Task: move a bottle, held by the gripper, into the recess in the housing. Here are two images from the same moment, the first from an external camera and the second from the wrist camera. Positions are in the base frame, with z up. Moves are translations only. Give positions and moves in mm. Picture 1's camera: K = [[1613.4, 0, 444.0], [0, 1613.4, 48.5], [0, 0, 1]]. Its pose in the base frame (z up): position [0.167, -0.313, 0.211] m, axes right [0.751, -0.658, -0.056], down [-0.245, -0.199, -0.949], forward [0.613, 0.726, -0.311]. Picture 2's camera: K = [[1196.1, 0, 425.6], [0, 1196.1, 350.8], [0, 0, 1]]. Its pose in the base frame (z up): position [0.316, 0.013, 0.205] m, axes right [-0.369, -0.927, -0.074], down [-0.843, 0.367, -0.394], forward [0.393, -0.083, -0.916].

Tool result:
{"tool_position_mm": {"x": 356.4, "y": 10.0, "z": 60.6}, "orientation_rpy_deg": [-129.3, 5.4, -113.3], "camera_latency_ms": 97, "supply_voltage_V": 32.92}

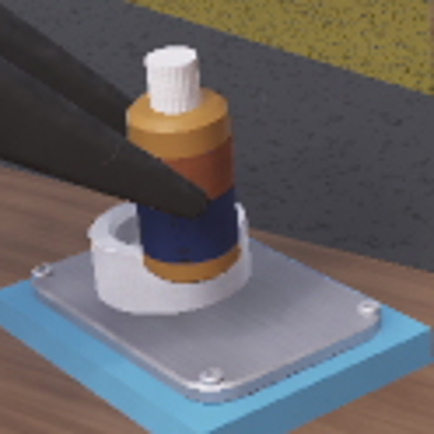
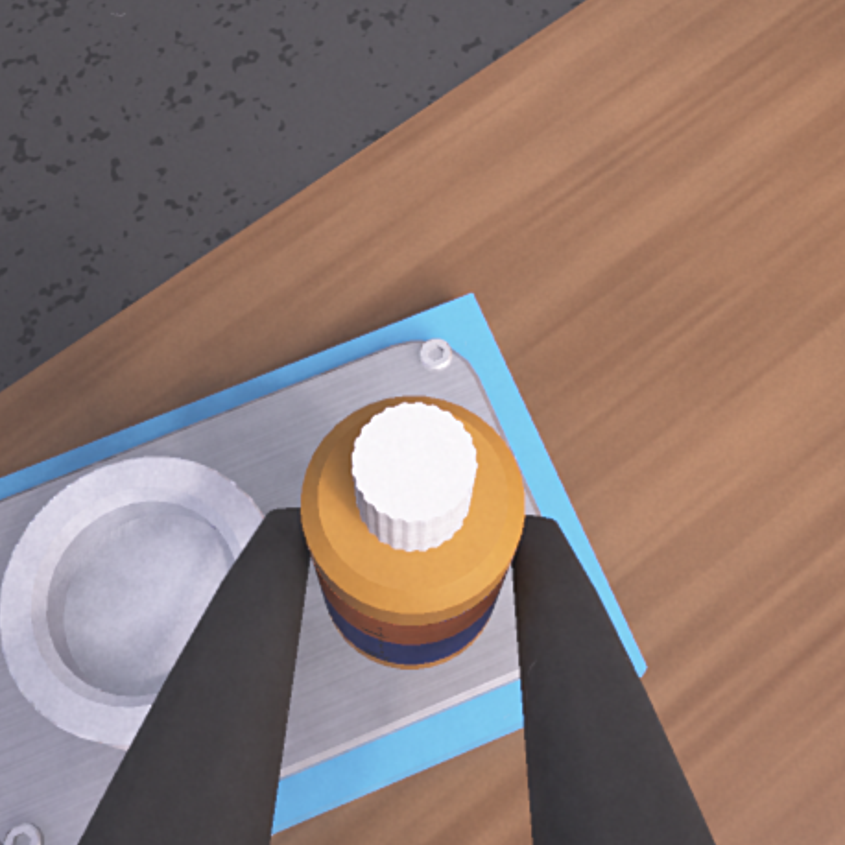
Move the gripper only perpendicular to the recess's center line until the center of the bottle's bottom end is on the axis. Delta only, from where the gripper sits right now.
{"x": 15.3, "y": 37.6, "z": 0.0}

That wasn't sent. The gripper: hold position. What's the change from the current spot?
{"x": 0.0, "y": 0.0, "z": 0.0}
